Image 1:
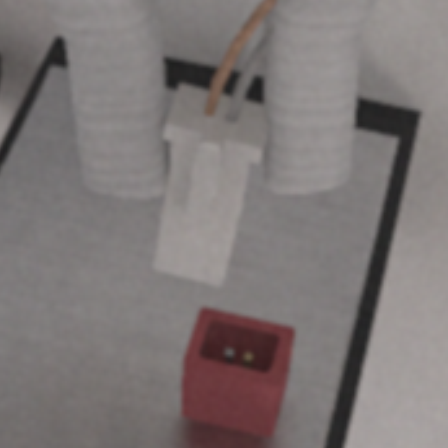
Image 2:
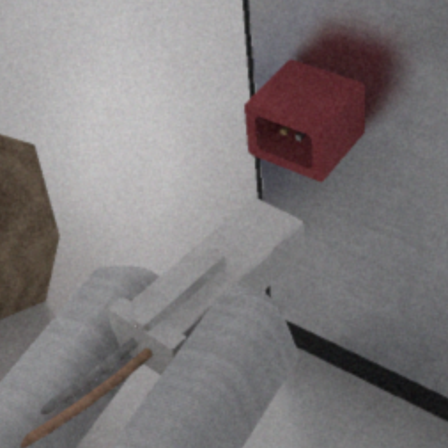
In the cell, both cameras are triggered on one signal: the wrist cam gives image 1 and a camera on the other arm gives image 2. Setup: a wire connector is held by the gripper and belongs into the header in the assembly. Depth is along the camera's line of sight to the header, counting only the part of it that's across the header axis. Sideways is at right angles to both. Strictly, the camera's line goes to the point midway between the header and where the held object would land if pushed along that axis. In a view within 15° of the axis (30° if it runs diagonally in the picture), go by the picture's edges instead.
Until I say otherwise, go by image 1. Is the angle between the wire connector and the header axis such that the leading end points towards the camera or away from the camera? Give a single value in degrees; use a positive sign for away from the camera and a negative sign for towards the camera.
3

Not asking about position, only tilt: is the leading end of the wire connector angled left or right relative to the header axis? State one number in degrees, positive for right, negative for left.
-5

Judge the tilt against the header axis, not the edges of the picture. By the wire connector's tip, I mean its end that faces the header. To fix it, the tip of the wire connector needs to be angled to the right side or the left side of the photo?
It needs to be angled to the right side.

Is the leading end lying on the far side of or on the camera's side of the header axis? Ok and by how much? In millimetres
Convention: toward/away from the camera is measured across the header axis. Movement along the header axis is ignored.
3 mm to the far side

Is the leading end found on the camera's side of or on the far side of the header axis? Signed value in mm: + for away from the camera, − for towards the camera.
3

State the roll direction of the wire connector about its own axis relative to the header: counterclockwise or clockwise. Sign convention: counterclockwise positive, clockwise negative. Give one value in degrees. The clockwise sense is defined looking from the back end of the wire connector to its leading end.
1

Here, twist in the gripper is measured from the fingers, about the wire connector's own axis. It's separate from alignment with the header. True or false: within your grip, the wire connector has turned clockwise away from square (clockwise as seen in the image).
True

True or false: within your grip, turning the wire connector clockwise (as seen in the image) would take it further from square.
True
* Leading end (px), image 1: x=192, y=261
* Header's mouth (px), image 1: x=239, y=346
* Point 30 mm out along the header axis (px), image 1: x=259, y=143
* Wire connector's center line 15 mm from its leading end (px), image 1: x=210, y=165
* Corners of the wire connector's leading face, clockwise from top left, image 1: x=163, y=235, x=231, y=253, x=221, y=289, x=152, y=270
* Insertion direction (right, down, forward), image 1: [-0.06, 0.56, 0.83]
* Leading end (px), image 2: x=280, y=223
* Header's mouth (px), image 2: x=283, y=142
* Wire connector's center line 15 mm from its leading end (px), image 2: x=188, y=305
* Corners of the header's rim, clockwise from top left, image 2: x=254, y=114, x=311, y=135, x=313, y=170, x=257, y=148
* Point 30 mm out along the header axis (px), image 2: x=122, y=315
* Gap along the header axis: 10 mm
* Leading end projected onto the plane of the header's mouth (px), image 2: x=327, y=168
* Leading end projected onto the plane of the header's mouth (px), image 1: x=189, y=323
